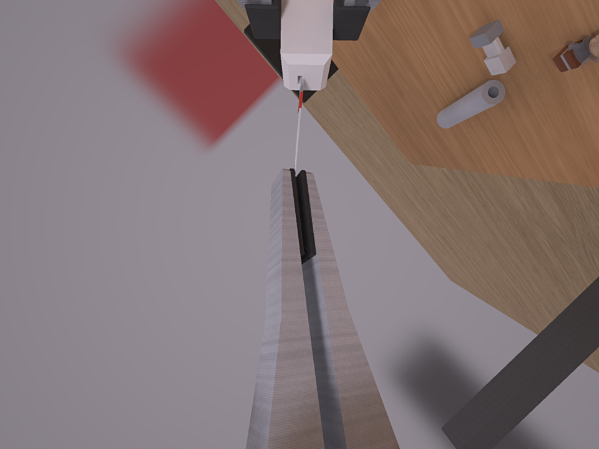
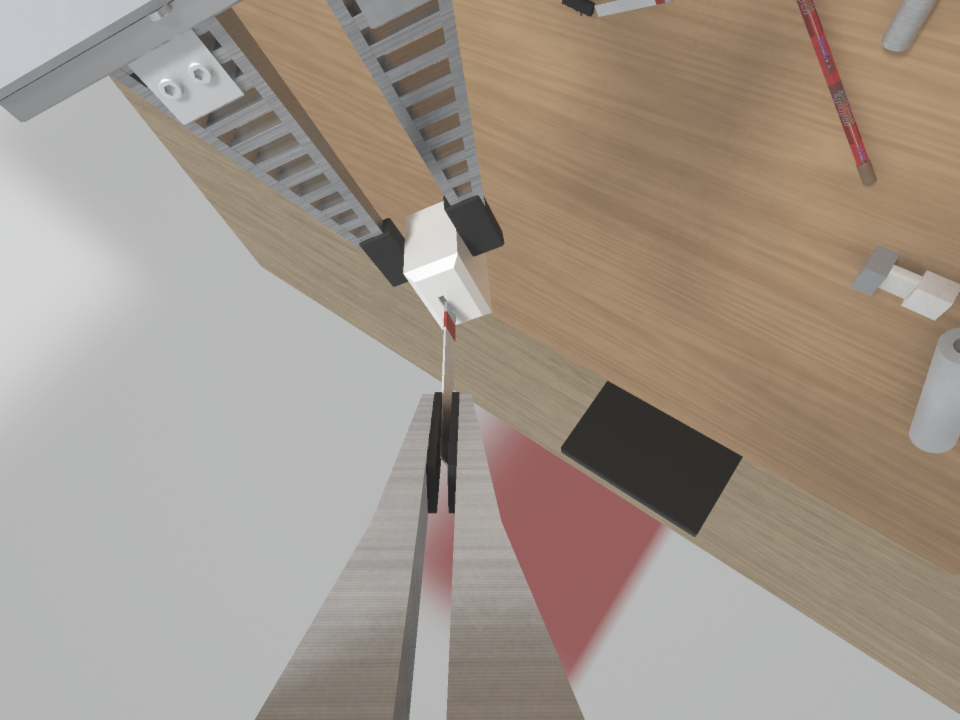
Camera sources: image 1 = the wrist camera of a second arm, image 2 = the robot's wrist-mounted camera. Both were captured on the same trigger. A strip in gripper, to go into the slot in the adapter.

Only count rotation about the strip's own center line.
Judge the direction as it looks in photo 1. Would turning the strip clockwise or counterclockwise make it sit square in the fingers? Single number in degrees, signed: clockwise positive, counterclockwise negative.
19
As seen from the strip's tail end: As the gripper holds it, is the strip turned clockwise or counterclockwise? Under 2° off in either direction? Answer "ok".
Counterclockwise
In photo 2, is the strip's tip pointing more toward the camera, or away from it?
Away
